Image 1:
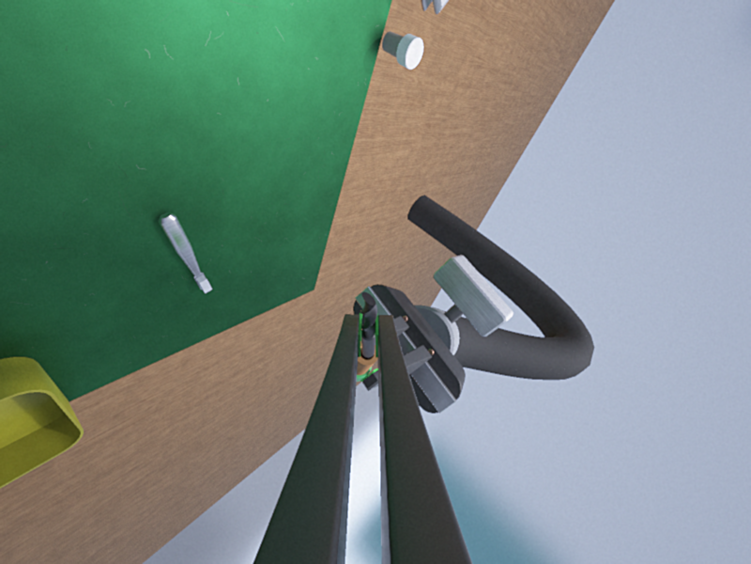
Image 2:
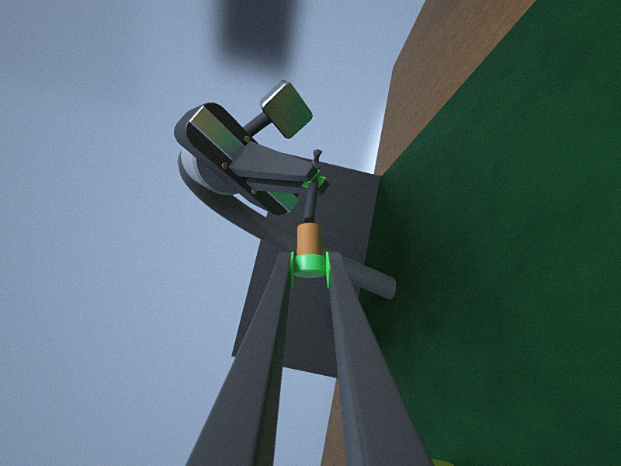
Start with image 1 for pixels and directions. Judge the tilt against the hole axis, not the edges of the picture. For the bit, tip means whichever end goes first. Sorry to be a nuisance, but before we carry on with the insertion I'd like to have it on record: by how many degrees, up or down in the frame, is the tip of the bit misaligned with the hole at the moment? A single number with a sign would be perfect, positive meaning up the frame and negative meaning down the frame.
+5.6°
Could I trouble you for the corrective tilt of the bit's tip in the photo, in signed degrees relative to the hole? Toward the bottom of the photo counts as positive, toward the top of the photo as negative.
+5.6°
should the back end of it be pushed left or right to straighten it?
right
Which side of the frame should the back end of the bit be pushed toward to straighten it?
Right
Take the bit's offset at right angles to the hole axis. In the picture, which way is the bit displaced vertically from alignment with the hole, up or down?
Down
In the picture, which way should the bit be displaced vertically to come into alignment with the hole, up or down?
Up
